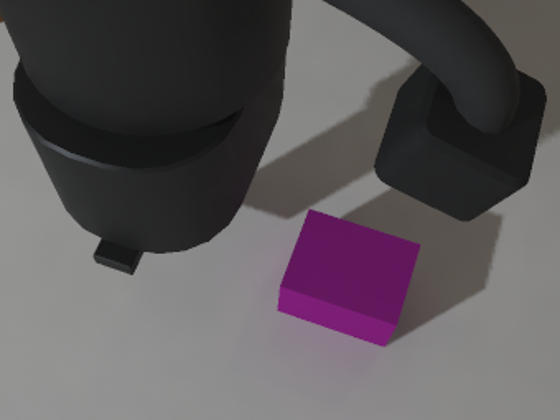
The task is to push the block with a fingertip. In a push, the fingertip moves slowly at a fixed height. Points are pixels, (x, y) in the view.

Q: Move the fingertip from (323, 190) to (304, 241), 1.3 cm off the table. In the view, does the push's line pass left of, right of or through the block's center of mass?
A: Left of it

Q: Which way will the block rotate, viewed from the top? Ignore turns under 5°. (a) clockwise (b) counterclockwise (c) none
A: b
